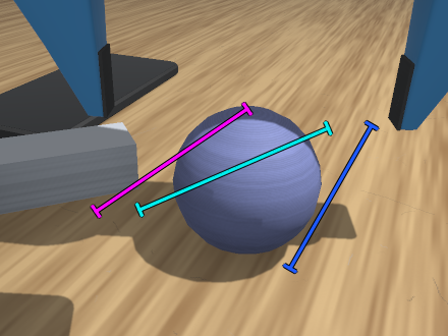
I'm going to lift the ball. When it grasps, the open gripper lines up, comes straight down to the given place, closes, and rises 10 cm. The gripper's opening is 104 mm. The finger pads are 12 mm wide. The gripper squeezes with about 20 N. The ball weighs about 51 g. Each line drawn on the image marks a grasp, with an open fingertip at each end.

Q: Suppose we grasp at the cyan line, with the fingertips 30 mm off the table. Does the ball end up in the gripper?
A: Yes
